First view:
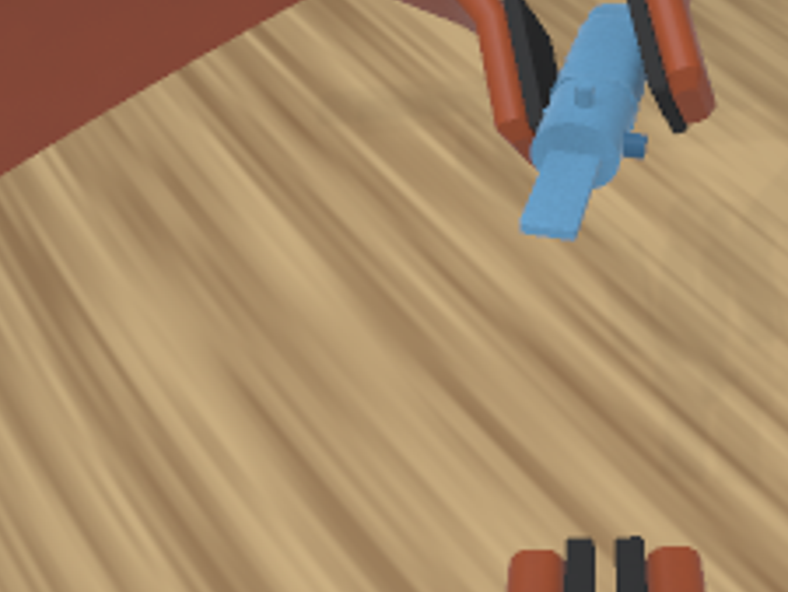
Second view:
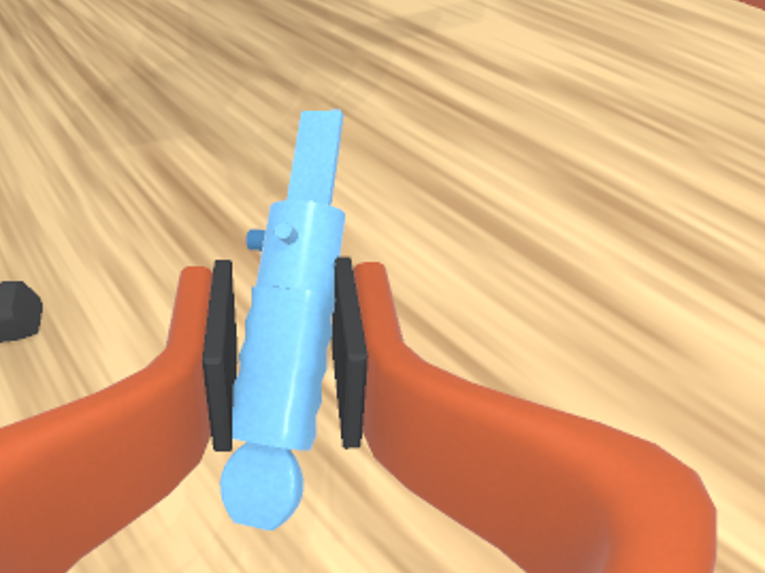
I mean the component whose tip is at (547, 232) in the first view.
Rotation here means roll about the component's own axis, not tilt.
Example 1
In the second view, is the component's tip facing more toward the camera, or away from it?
away

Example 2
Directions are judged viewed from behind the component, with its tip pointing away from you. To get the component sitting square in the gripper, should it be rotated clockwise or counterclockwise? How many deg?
clockwise, 22 degrees

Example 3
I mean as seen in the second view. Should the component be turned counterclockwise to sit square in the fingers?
no

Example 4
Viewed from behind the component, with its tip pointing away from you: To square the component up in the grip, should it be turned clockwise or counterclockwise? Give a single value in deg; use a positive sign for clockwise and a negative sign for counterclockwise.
22

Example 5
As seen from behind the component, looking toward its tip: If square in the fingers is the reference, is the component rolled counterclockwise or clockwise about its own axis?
counterclockwise
